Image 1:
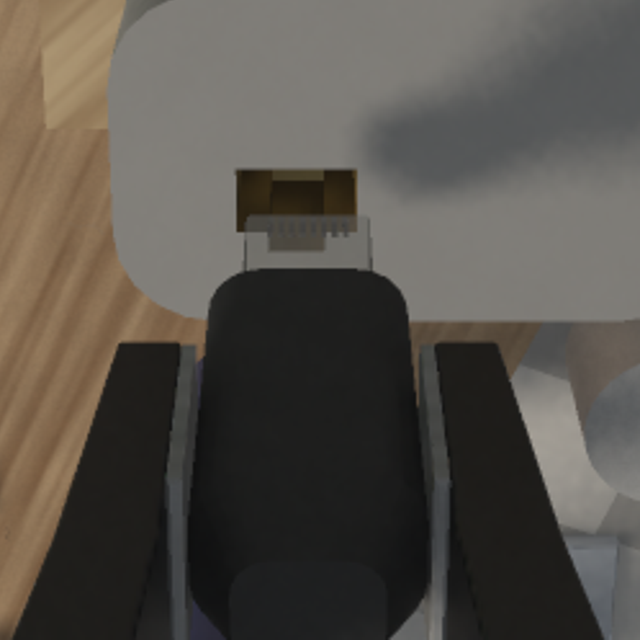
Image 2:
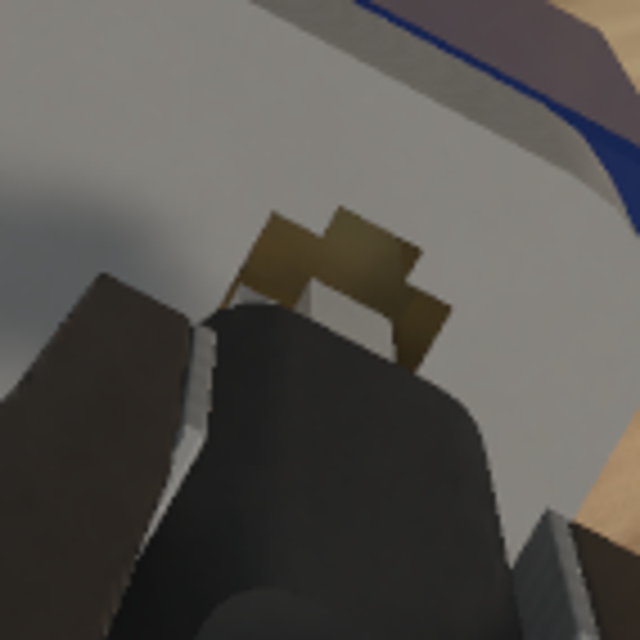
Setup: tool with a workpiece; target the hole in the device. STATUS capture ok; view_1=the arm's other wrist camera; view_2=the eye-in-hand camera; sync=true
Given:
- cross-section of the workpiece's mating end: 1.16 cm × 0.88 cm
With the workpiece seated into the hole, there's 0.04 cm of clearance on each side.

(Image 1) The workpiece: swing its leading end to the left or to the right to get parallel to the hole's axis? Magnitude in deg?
0°

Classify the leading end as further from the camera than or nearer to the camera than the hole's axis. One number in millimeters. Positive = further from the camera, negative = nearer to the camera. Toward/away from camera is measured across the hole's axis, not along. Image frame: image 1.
-2

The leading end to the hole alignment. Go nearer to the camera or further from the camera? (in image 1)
Further

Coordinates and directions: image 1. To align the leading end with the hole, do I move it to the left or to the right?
Left
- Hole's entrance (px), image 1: (296, 200)
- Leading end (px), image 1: (307, 245)
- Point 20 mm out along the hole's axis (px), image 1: (295, 311)
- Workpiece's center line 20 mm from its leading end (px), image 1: (307, 370)
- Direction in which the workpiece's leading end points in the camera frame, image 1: [0.00, -0.32, 0.95]
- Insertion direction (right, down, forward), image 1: [0.00, -0.32, 0.95]
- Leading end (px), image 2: (303, 381)
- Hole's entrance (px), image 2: (334, 311)
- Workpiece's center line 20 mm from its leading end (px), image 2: (303, 494)
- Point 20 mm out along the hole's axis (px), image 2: (338, 407)
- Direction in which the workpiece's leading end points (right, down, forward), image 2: [0.00, -0.14, 0.99]
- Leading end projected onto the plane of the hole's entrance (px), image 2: (303, 327)
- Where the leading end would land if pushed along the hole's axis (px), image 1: (307, 185)
